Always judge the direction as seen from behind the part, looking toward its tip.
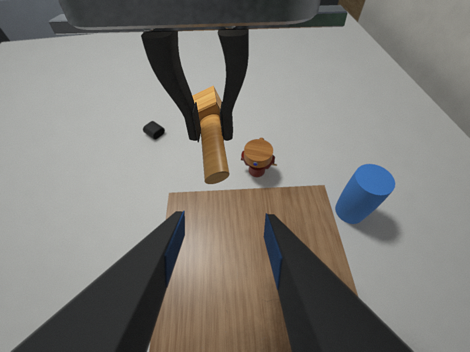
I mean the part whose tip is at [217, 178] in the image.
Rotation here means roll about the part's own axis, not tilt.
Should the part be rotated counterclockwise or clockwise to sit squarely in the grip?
counterclockwise
